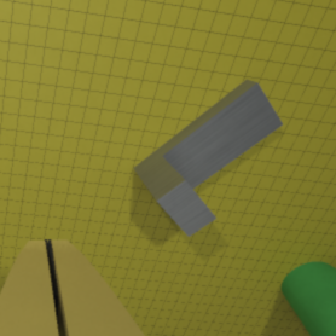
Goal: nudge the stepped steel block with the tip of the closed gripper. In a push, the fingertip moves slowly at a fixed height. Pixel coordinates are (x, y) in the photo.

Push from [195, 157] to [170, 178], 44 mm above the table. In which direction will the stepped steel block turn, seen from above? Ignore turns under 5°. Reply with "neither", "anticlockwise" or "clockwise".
anticlockwise
